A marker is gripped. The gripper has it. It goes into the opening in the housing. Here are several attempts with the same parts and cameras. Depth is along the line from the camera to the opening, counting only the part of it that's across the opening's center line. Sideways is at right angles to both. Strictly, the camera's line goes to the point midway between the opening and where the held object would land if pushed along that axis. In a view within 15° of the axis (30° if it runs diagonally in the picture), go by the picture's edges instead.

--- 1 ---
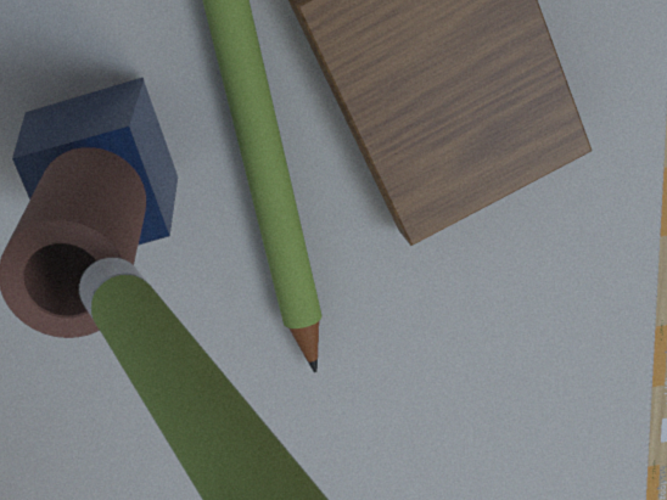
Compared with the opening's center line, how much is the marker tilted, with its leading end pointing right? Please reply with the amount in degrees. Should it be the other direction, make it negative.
-13

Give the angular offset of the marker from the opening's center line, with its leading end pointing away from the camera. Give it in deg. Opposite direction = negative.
+11

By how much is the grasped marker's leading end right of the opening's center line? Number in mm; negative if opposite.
+8

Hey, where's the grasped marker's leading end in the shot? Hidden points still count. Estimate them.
(110, 287)

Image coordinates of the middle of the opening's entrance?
(64, 280)

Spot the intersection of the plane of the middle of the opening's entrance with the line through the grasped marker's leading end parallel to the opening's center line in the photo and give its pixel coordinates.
(112, 281)

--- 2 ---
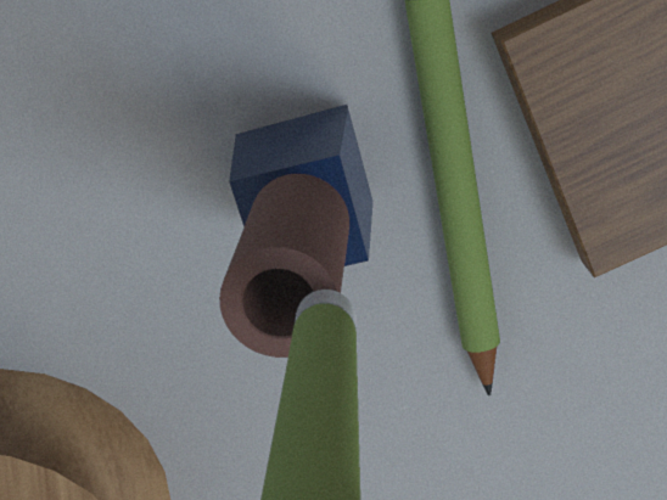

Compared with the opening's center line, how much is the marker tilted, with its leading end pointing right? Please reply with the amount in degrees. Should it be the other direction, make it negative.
0

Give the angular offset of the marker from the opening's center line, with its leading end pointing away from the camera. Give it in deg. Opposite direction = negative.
+10

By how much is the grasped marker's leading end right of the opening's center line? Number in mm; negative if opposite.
+10

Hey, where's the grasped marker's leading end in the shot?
(326, 317)

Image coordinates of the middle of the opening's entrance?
(279, 303)

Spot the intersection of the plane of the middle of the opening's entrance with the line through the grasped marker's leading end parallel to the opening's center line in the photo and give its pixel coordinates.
(326, 313)

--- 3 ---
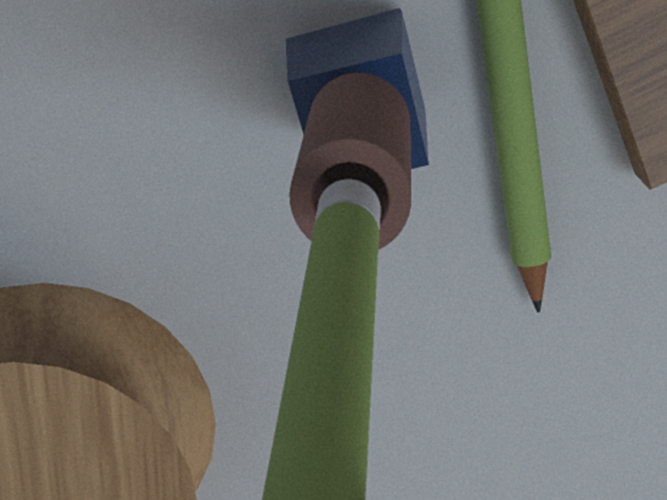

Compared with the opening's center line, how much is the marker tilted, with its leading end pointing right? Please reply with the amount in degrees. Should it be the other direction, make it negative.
0

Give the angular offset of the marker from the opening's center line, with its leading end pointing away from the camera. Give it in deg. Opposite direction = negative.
0

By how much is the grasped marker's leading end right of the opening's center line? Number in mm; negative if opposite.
0

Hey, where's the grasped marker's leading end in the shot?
(349, 207)

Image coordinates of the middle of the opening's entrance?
(350, 199)

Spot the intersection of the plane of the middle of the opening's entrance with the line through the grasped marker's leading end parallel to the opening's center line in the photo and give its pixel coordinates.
(350, 199)

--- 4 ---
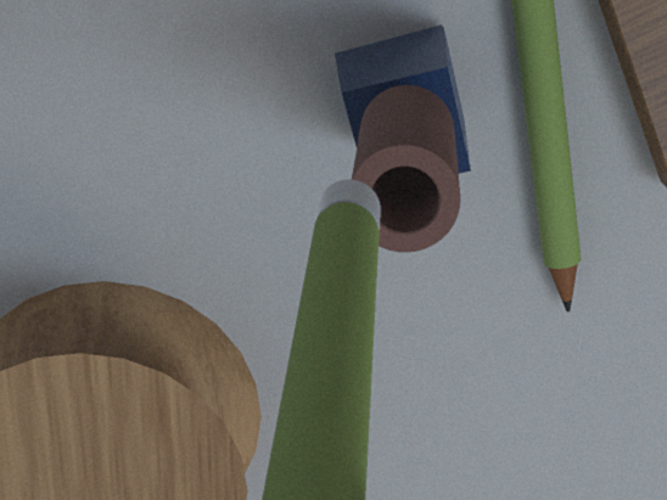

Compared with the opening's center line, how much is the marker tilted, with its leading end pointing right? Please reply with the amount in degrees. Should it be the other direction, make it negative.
-1

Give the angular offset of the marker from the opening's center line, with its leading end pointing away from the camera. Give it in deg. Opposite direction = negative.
-1

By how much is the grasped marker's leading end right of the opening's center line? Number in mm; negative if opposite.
-11

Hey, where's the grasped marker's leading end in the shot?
(349, 207)

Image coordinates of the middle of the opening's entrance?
(404, 200)

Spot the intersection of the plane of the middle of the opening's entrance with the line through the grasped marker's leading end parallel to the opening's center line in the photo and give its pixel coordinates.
(355, 169)

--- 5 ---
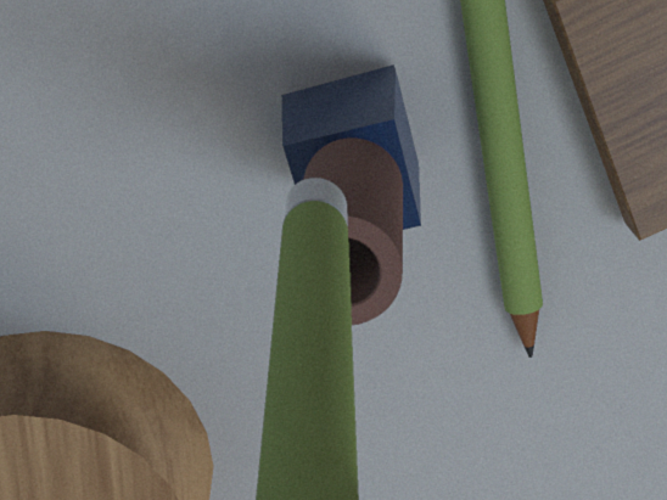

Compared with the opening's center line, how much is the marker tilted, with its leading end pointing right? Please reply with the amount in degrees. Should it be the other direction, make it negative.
-3

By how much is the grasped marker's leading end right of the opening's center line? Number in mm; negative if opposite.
-7

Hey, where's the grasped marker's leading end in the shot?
(315, 206)

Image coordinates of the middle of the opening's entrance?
(343, 272)

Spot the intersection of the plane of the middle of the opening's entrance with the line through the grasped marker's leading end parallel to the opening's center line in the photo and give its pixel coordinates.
(316, 200)

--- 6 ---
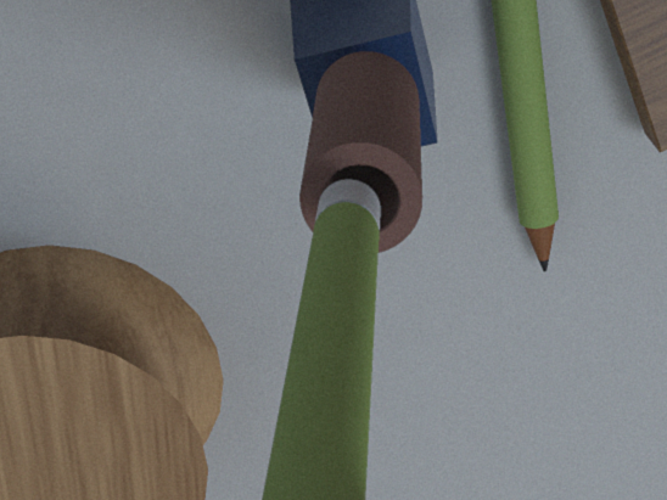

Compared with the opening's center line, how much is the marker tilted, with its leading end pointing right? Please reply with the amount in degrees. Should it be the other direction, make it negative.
+1

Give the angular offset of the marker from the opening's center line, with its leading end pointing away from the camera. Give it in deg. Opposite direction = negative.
+6

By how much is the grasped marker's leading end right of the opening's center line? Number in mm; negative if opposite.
-2

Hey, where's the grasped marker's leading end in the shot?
(349, 207)

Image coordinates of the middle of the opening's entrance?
(361, 200)

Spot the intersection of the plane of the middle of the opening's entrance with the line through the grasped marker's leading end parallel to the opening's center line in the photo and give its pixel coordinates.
(350, 200)

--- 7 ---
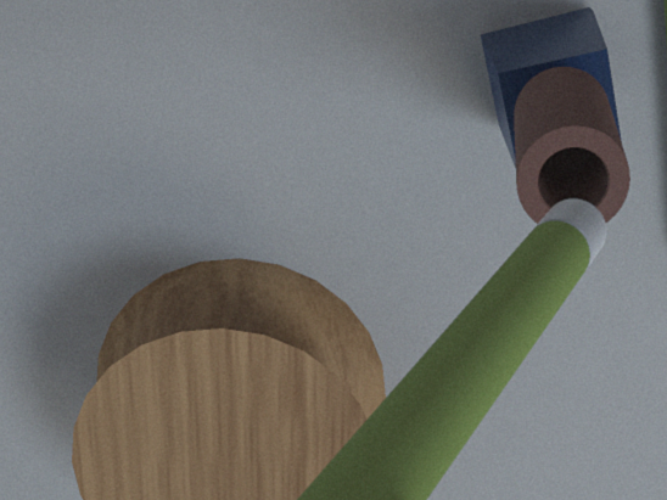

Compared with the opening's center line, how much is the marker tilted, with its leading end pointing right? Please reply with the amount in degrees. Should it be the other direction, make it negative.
+17

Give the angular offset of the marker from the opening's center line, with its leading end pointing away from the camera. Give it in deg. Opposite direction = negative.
+5

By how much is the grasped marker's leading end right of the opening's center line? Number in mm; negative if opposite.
-1

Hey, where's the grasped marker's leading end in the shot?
(576, 227)

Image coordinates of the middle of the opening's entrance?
(573, 181)

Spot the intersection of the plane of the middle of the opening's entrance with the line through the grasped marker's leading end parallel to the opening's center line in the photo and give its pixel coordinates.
(567, 173)

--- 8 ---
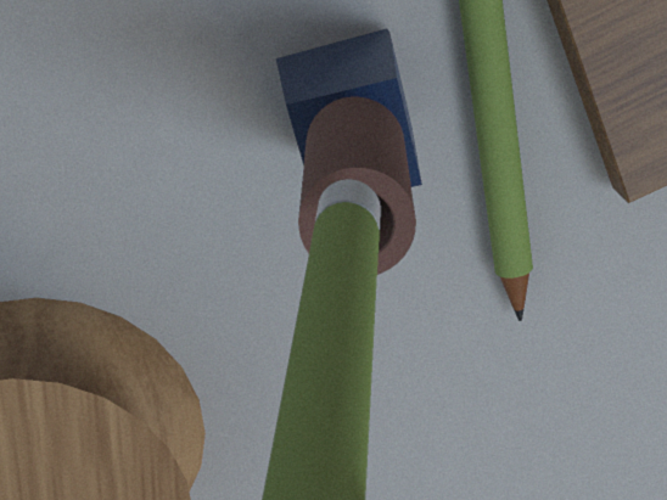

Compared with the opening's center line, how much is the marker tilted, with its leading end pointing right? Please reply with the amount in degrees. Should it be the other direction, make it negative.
+3

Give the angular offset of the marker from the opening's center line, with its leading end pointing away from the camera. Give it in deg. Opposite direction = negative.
0

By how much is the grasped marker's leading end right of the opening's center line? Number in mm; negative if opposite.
-1

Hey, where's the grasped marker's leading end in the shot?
(349, 207)

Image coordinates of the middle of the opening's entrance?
(357, 224)

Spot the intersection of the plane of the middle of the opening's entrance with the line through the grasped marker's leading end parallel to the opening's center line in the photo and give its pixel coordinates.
(349, 189)
